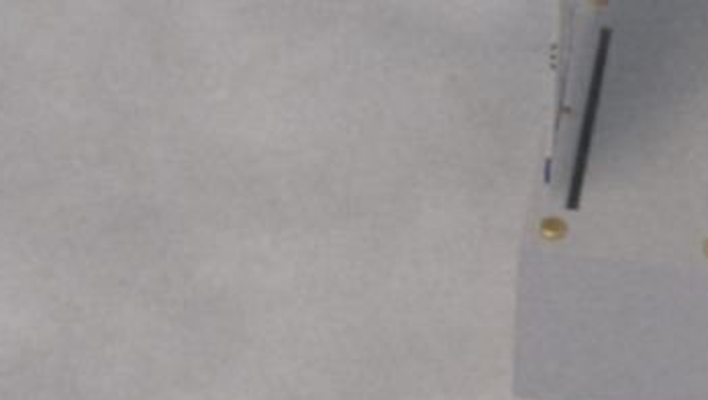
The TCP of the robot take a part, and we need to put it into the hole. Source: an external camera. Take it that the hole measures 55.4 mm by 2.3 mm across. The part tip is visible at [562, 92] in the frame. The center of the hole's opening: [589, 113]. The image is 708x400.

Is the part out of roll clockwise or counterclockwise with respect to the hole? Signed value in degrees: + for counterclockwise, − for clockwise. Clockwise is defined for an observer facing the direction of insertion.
1
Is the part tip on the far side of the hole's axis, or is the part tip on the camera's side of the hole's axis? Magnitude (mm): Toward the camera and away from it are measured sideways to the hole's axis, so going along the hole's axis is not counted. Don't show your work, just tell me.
far side, 1 mm
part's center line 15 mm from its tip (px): [565, 28]
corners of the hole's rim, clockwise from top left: [600, 25], [612, 26], [578, 207], [565, 206]
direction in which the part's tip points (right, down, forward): [-0.01, 0.67, 0.74]
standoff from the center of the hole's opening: 4 mm
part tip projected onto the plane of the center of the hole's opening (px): [561, 109]
